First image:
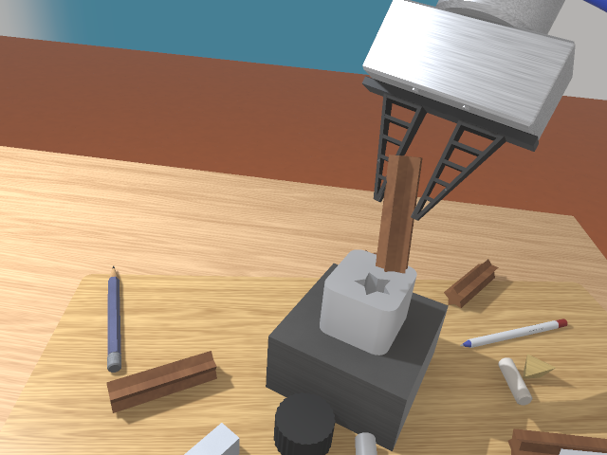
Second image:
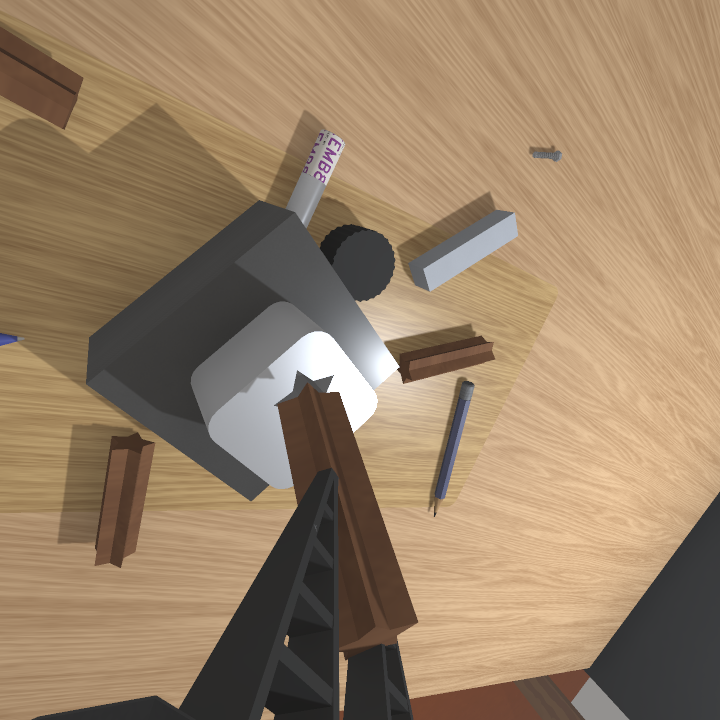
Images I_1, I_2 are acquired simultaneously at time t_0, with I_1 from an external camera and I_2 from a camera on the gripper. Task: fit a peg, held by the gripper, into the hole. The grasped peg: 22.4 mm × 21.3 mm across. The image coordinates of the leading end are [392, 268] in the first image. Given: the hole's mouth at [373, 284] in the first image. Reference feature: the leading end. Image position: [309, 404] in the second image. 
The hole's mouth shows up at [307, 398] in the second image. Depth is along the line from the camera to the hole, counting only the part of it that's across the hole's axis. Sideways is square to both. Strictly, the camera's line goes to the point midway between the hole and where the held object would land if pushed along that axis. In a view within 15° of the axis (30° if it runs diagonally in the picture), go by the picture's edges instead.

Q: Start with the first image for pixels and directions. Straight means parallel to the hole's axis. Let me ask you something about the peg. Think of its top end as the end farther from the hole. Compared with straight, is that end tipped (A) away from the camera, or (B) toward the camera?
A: A
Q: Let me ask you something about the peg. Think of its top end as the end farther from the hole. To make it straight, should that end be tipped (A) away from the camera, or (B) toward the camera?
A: B
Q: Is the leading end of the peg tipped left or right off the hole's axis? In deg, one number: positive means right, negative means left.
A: +4
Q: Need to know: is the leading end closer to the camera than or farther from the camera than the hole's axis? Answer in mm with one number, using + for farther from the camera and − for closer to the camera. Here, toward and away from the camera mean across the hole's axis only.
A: -2.1
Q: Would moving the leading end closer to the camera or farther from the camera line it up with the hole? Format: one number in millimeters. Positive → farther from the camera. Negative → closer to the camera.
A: +2.1
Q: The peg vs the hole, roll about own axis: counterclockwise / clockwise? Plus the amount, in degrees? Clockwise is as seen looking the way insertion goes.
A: 10° clockwise
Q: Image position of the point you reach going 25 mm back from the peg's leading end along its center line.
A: [396, 233]
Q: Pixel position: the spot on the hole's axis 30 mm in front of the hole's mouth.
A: [380, 249]
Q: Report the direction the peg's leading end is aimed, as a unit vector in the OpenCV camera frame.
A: [-0.09, 0.98, 0.18]
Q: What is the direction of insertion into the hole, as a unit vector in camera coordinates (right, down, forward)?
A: [-0.08, 0.85, 0.52]
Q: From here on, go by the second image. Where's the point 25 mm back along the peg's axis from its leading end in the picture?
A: [324, 461]
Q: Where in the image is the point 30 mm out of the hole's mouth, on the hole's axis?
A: [339, 437]
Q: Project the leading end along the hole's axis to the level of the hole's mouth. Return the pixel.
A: [292, 383]
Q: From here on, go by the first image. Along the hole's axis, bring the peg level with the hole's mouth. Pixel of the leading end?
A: [387, 289]
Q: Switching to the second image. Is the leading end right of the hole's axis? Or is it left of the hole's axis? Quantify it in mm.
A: 1.0 mm left
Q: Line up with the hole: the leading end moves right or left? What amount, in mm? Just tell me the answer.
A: 1.0 mm right
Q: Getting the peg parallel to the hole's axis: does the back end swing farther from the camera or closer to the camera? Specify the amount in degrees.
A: 10° closer
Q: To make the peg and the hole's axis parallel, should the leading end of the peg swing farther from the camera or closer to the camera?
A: Farther
